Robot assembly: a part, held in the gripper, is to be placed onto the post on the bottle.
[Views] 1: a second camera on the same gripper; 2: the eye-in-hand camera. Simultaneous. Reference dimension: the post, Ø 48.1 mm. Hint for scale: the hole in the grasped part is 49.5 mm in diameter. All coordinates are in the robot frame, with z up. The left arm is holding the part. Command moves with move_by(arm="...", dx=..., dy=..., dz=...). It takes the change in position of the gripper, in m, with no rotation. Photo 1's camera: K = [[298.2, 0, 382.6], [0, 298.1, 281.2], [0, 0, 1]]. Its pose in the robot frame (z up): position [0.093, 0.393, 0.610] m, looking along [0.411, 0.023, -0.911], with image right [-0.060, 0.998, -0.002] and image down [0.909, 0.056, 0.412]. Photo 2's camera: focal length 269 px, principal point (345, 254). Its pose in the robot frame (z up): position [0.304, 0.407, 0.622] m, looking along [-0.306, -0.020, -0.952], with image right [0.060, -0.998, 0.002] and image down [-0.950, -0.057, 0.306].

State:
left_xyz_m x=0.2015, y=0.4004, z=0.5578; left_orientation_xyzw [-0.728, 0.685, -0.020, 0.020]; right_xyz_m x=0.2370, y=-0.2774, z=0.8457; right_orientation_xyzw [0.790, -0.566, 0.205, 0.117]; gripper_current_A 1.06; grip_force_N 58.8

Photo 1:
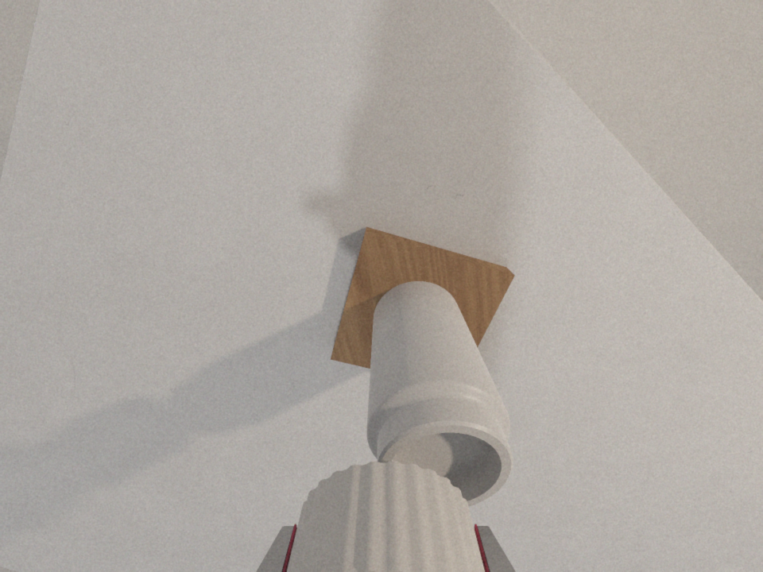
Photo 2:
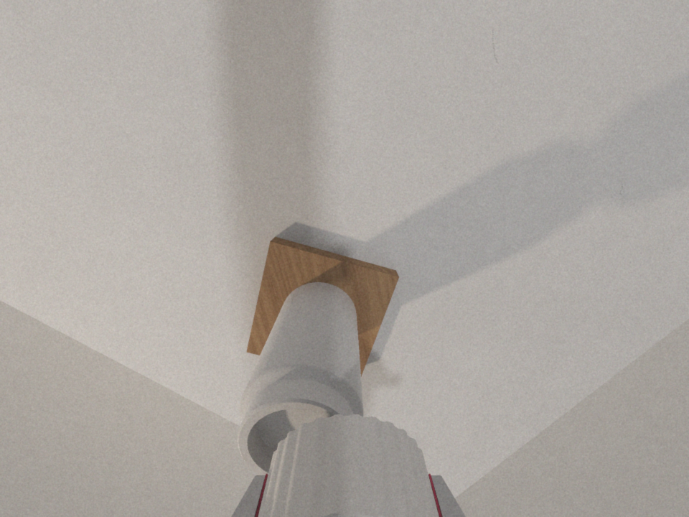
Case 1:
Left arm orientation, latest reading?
[-0.728, 0.685, -0.020, 0.020]

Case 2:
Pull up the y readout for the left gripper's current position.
0.4004 m

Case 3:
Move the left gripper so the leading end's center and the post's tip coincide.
move_by(arm="left", dx=-0.0070, dy=0.0206, dz=-0.0122)
